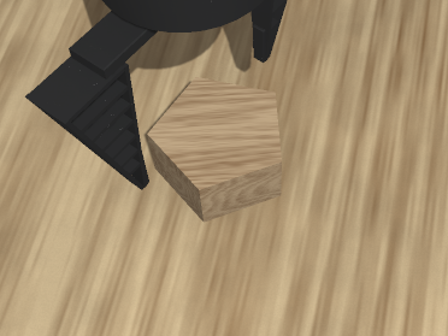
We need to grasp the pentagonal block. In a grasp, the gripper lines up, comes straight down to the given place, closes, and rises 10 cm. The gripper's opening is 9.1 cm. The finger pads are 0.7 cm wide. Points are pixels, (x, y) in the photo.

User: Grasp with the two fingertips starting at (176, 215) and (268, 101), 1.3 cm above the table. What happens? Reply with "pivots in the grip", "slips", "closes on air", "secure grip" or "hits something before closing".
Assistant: secure grip
